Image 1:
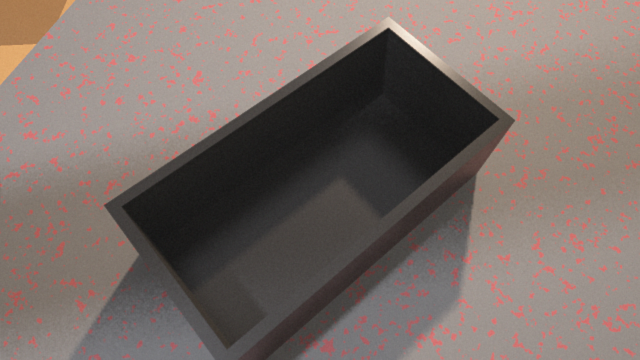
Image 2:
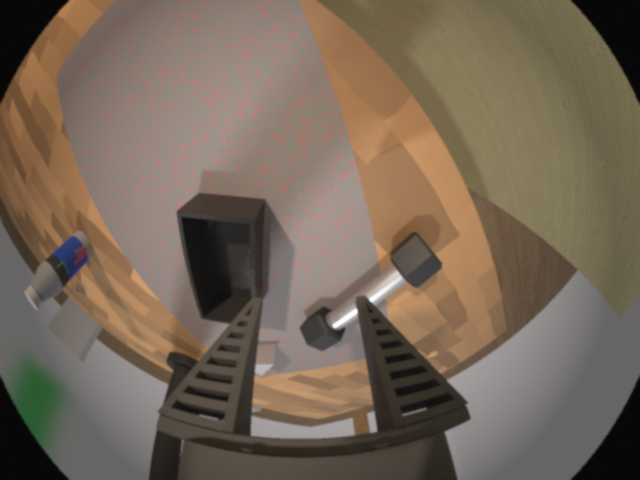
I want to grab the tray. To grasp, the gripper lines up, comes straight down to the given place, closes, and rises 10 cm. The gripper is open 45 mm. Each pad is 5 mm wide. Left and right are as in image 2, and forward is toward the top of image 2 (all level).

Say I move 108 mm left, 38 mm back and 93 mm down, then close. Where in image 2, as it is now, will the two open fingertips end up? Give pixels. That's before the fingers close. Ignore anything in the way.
(183, 256) and (221, 257)

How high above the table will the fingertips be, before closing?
14 mm

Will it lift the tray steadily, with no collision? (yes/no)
yes

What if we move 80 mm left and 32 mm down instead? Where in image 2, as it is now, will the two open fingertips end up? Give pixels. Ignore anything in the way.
(162, 261) and (217, 263)

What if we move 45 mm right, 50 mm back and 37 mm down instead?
(339, 308) and (395, 304)
